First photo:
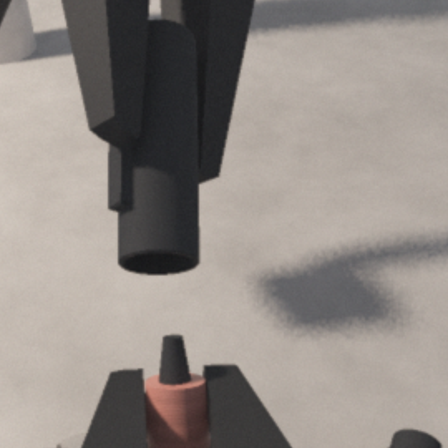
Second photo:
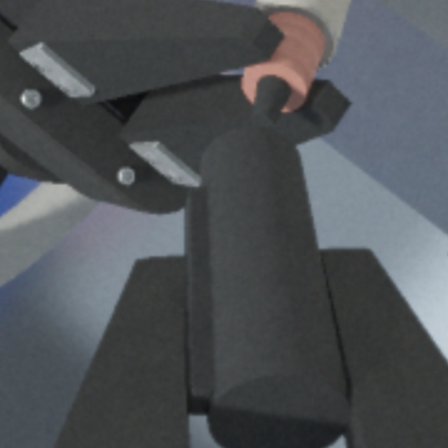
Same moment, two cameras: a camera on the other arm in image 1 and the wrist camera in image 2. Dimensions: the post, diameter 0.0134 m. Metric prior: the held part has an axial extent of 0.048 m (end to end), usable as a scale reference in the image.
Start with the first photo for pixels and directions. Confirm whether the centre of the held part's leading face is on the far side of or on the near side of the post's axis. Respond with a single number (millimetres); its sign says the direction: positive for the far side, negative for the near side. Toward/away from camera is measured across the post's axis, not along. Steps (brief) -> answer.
The first photo: leading end at (158, 264), post at (172, 336)
The second photo: leading end at (250, 167), post at (262, 123)
Let g be the gap along the axis, d the offset away from the first photo's camera, and s the offset to the right in the first photo
s ≈ -2.1 mm
In the first photo it looks 14.5 mm out along the axis: 0.98 g + 0.21 d = 14.5
In the second photo it looks 7.4 mm out along the axis: 0.74 g - 0.55 d + 0.4 s = 7.4
Solving: g = 14.0 mm, d = 3.8 mm
Answer: 3.8

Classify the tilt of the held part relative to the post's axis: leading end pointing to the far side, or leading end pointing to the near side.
Near side

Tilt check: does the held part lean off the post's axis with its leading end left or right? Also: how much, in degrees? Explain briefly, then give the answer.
Leading end at (158, 264)
30 mm back along its center line: (158, 126)
If it were straight, that would be at (150, 104)
The difference has a component of 6.3 px right
At about 5.04 px/mm, that's 6.3 / 5.04 = 1.2 mm
Its back end leans asin(1.2 / 30) = 2° that way, so its leading end points left
Answer: Left, 2°

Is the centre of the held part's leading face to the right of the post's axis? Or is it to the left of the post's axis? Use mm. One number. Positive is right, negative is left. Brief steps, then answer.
Leading end at (158, 264), post at (172, 336)
Gap along the axis ≈ 14.0 mm
Pushed straight on, it lands at (162, 333)
Its miss has a component of 10.4 px left
Scale that way ≈ 4.99 px/mm
Offset = 10.4 / 4.99 = 2.1 mm
Answer: -2.1
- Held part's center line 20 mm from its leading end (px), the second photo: (260, 252)
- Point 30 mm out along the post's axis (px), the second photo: (215, 259)
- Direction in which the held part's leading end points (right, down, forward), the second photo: [-0.02, -0.63, 0.78]
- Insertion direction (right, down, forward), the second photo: [0.29, -0.76, 0.59]
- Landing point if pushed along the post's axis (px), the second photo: (271, 107)
